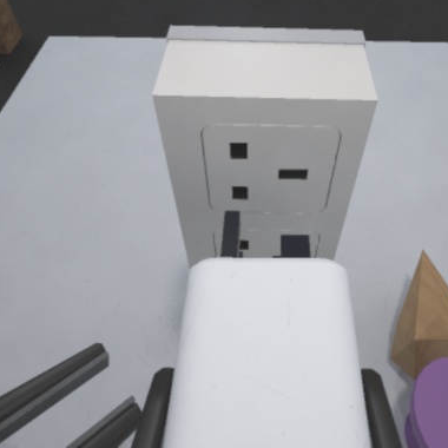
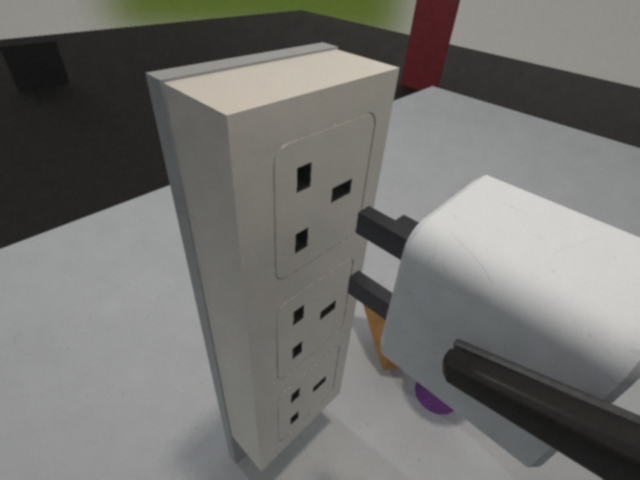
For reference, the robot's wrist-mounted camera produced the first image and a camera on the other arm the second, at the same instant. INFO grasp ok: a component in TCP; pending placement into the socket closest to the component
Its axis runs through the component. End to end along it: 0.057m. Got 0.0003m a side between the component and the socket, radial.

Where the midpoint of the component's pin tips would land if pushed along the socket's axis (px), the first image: (268, 177)

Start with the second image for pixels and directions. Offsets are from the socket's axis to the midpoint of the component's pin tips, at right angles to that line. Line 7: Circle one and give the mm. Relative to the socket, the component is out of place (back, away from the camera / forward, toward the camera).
Back, away from the camera, 1 mm
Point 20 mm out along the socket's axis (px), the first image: (269, 231)
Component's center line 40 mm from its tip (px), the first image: (267, 409)
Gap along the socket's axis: 20 mm
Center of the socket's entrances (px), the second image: (325, 199)

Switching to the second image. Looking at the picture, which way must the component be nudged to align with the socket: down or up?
Up

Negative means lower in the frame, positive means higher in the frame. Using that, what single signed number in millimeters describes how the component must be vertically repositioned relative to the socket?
+2 mm
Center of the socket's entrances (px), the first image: (269, 173)
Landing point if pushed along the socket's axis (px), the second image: (324, 204)
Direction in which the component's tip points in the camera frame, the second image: [-0.72, -0.47, 0.51]
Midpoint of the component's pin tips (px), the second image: (377, 236)
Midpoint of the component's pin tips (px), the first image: (268, 236)
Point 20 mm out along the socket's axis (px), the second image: (378, 229)

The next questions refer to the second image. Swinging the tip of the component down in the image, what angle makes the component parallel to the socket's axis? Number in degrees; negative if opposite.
0
